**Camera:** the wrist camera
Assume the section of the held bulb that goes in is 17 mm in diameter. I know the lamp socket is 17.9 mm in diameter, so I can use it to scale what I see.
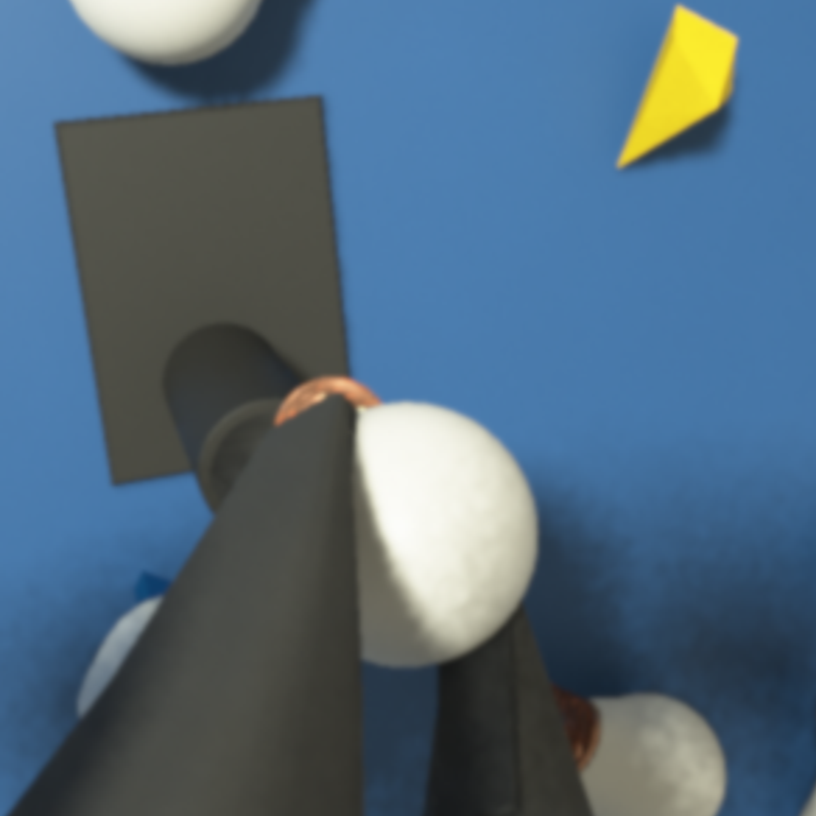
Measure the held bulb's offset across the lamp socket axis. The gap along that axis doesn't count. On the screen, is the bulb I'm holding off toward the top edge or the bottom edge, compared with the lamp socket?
top

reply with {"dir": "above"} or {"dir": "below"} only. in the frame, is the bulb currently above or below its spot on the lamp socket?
{"dir": "above"}

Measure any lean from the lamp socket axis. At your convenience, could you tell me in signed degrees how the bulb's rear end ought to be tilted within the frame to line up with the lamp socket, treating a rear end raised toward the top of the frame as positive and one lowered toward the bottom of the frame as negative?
+3.6°

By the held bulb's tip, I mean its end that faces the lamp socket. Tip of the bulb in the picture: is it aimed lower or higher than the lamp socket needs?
higher

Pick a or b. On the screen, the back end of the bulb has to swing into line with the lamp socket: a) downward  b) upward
b

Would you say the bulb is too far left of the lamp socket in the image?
No

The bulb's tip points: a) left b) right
a
